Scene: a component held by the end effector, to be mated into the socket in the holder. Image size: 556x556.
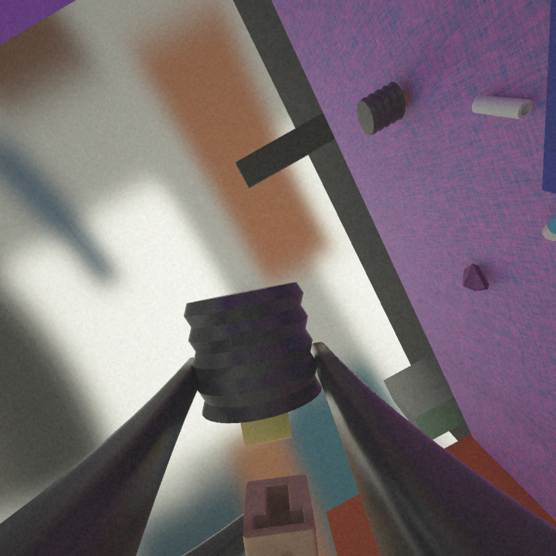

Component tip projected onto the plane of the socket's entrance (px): (276, 490)
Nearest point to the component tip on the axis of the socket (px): (270, 441)
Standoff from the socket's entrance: 22 mm
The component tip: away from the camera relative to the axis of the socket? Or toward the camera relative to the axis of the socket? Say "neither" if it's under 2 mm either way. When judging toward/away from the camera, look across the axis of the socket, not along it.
Away
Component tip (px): (269, 431)
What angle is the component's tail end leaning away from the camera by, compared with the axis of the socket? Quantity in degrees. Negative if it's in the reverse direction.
8.6
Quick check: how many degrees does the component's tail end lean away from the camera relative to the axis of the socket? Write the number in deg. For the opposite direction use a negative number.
8.6
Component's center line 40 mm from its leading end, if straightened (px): (255, 316)
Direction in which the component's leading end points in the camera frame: [0.19, 0.98, -0.01]
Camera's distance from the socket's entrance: 12.8 cm
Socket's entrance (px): (277, 502)
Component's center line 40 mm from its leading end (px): (246, 314)
